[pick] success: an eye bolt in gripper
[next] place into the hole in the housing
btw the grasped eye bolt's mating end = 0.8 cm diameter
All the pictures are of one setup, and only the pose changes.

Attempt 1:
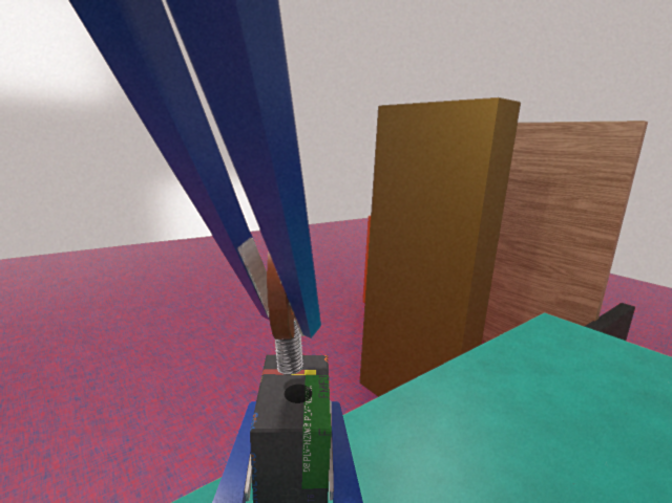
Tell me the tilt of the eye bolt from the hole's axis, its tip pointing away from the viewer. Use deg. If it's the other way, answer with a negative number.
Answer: -2
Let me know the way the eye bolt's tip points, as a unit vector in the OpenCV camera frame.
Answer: [0.03, 0.95, 0.31]

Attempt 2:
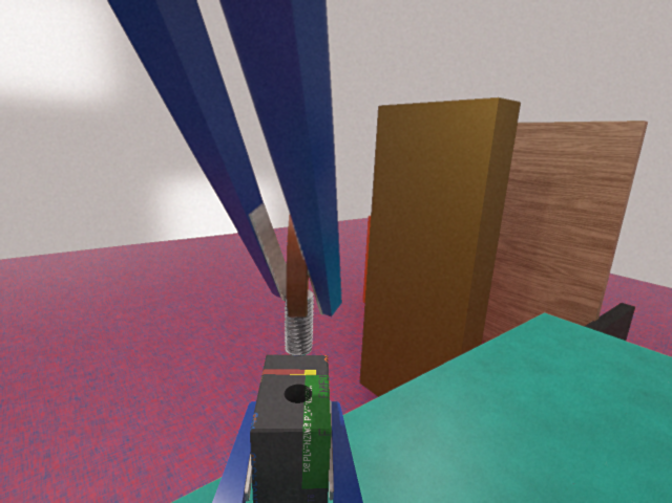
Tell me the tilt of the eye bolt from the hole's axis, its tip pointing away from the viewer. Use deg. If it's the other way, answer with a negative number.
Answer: 0
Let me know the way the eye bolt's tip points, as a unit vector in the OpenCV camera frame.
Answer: [-0.04, 0.94, 0.34]

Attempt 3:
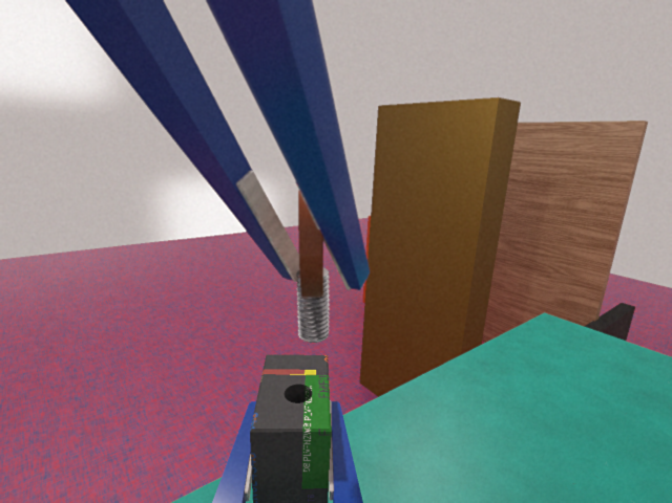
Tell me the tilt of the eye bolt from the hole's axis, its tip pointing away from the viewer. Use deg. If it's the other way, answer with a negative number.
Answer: +1
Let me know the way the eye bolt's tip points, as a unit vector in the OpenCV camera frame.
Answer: [0.00, 0.93, 0.36]

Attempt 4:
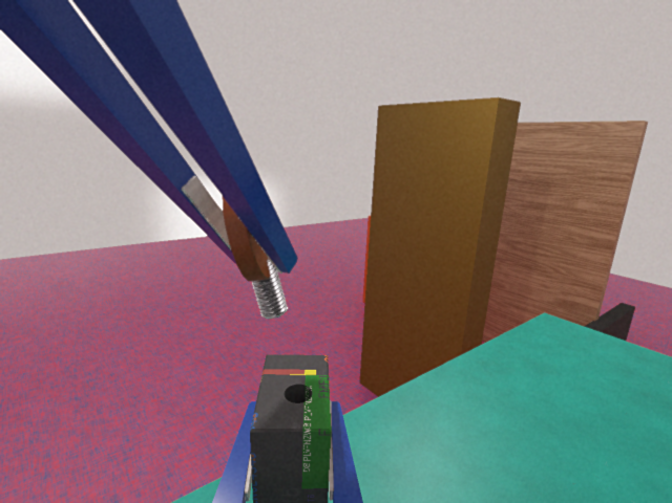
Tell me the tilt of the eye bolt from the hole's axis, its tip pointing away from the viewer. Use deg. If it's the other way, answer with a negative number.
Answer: +2
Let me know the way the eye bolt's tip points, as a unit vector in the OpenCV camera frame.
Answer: [0.17, 0.90, 0.40]

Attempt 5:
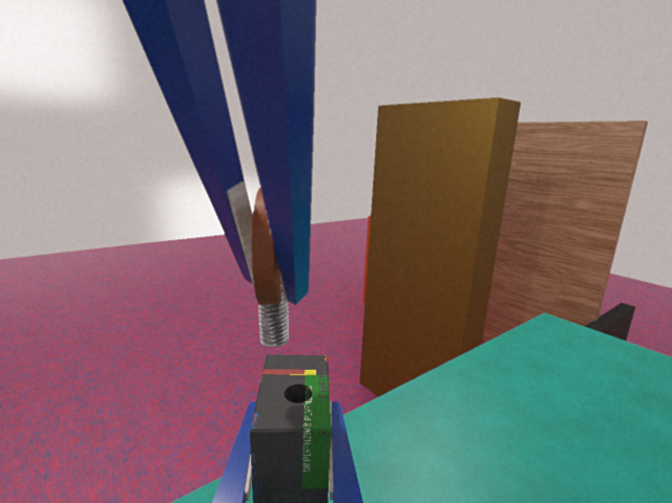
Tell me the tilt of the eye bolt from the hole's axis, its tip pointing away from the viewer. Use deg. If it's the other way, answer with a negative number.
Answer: -1
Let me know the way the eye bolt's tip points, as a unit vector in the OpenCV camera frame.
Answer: [-0.02, 0.94, 0.33]

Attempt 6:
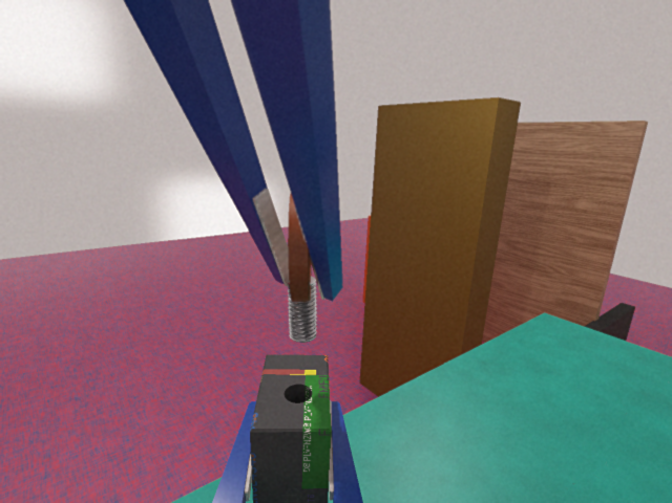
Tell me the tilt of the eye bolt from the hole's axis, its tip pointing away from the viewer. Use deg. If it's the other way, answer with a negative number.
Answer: -1
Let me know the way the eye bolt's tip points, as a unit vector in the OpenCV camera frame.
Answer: [-0.01, 0.95, 0.33]

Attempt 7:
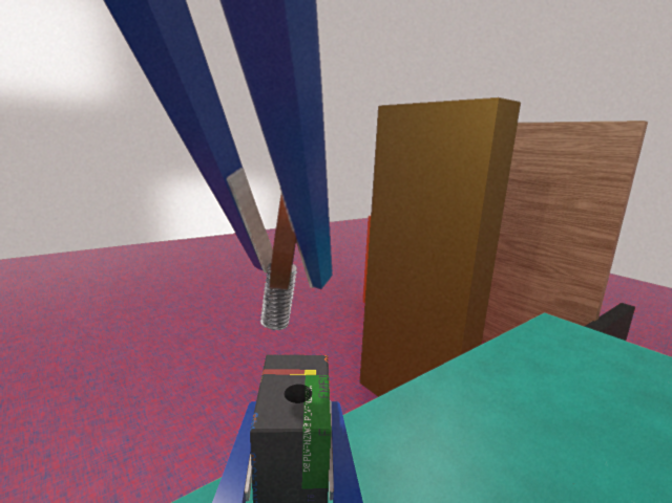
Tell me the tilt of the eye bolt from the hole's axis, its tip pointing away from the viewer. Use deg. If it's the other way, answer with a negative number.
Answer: +2
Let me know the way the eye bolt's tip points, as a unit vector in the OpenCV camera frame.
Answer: [-0.17, 0.92, 0.35]

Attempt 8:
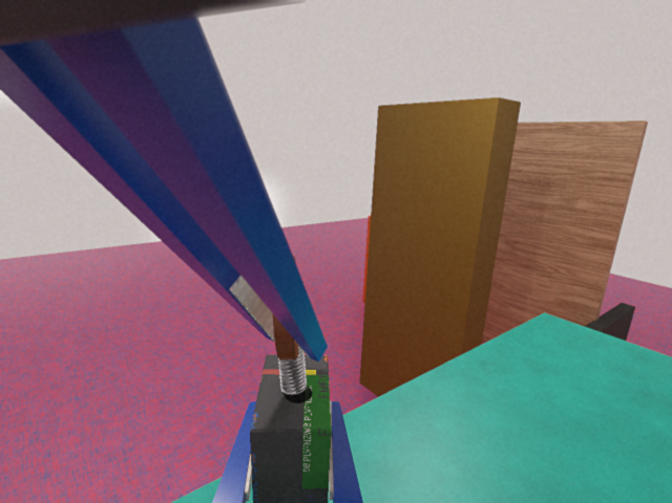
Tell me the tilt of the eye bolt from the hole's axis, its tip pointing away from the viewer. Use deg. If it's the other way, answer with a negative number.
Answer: -3
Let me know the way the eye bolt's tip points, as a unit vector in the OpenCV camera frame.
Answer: [0.03, 0.95, 0.30]
